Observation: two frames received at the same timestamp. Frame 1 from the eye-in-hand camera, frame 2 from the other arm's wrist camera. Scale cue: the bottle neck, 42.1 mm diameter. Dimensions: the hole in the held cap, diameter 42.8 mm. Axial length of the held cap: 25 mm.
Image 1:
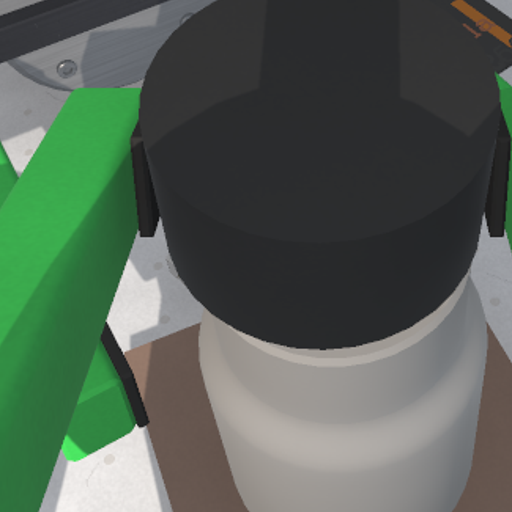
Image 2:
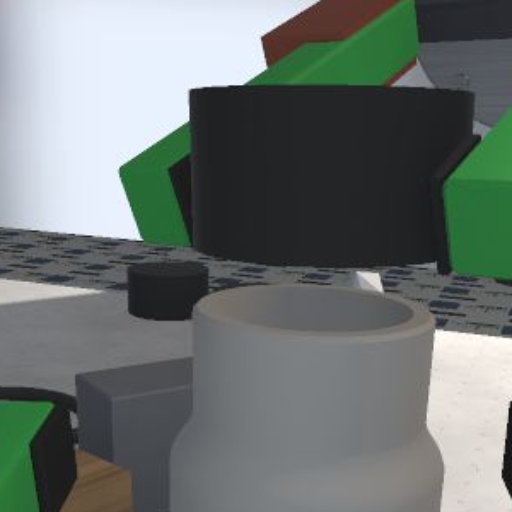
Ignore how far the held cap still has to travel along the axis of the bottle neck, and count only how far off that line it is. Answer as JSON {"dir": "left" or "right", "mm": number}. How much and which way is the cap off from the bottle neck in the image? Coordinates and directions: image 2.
{"dir": "right", "mm": 1.9}
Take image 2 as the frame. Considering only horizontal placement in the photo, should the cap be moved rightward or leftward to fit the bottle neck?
It should be moved leftward.
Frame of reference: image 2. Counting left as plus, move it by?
1.9 mm
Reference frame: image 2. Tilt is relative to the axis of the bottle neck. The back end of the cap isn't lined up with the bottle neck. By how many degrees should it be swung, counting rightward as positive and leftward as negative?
+2°
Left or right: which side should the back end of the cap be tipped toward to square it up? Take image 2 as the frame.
Right
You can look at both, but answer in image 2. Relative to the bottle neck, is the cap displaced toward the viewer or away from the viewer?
Away from the viewer
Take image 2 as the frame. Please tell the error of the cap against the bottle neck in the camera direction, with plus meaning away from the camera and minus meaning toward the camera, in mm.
+0.8 mm
